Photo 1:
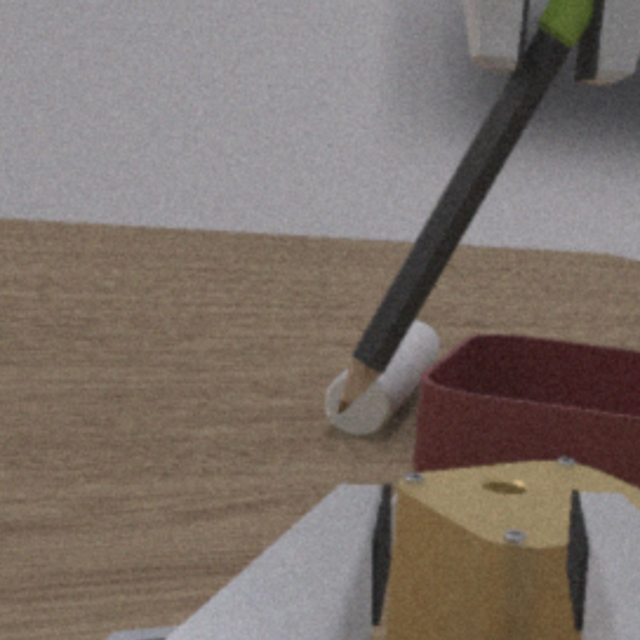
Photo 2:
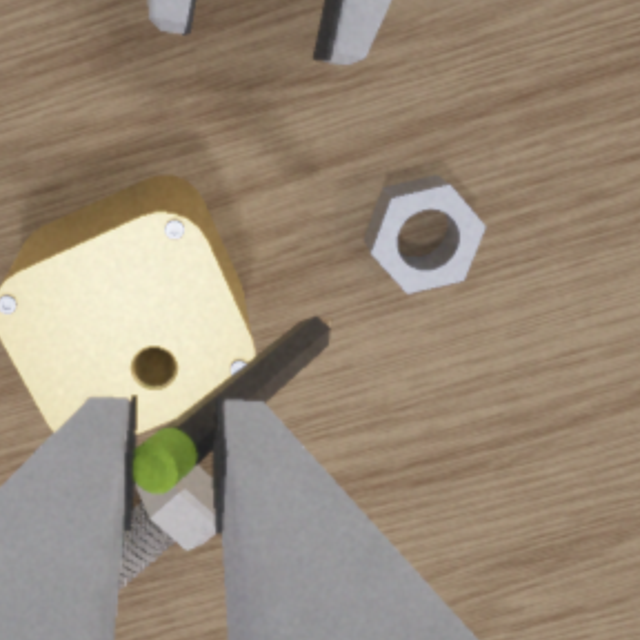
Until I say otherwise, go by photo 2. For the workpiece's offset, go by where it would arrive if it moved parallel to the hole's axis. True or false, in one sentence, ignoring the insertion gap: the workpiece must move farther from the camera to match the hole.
True, it must move farther from the camera.
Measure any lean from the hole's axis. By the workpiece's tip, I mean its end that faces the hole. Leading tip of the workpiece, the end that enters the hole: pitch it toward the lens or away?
Toward the lens
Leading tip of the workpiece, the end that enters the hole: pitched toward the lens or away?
Away
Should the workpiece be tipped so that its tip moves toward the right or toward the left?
Its tip should move toward the left.
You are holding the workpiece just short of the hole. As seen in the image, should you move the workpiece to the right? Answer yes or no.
No
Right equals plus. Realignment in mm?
-40.7 mm
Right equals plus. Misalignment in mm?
40.7 mm
